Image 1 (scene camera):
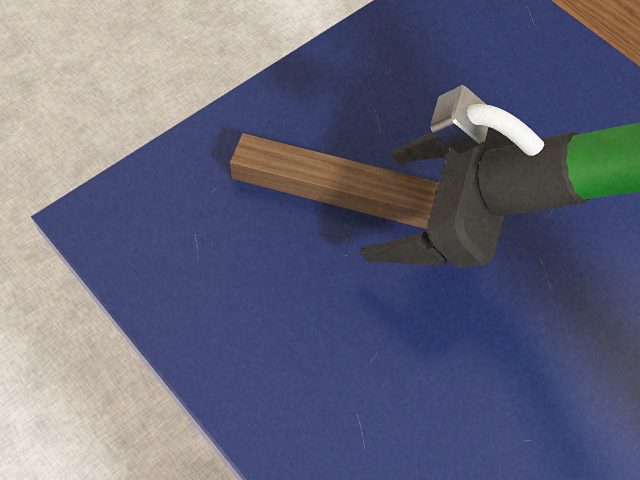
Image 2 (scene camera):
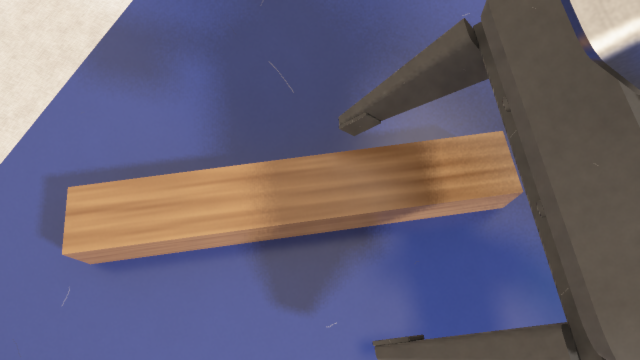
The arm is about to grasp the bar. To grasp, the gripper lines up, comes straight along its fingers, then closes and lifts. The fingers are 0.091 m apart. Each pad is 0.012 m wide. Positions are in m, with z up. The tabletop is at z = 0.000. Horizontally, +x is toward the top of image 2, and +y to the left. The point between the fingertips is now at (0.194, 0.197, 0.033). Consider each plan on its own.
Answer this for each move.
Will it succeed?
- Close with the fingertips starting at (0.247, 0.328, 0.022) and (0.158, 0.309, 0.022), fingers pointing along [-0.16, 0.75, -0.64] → Yes
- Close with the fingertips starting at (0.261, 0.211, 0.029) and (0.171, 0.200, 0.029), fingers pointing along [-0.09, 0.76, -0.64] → No
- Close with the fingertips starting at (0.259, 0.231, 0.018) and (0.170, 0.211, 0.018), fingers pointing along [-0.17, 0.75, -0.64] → Yes
